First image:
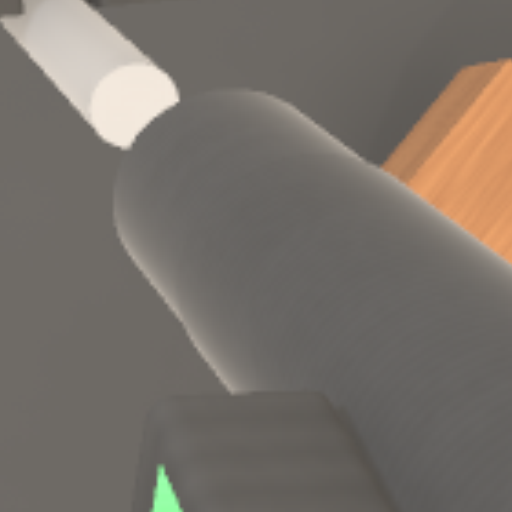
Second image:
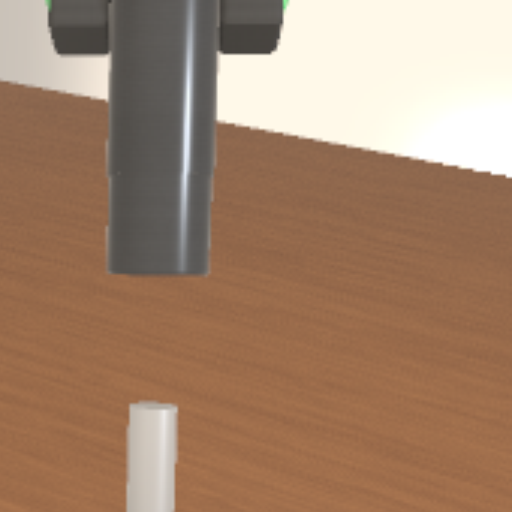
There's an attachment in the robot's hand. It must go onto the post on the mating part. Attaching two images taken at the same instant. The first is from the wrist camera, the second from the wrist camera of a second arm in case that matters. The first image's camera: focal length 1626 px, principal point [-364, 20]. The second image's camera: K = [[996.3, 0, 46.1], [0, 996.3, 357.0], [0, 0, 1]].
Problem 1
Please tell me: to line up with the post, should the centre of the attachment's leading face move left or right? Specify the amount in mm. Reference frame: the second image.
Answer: left, 0.1 mm
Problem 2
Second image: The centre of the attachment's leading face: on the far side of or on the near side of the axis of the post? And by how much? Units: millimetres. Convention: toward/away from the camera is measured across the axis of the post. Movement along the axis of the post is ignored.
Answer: near side, 0.2 mm
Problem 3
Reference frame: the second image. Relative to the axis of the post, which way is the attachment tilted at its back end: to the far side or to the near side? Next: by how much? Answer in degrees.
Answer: 0°
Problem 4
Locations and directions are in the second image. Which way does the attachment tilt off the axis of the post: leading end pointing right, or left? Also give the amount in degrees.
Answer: 0°
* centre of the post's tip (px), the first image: [134, 106]
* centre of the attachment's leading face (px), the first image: [220, 192]
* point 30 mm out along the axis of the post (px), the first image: [330, 303]
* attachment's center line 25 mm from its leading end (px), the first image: [442, 409]
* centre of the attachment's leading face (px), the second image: [157, 274]
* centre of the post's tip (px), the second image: [153, 405]
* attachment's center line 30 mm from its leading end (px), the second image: [164, 15]
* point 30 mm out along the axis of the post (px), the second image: [160, 153]
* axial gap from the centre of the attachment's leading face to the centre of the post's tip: 15.8 mm
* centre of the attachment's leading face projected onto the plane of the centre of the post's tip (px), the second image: [153, 406]
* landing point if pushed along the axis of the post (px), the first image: [133, 104]
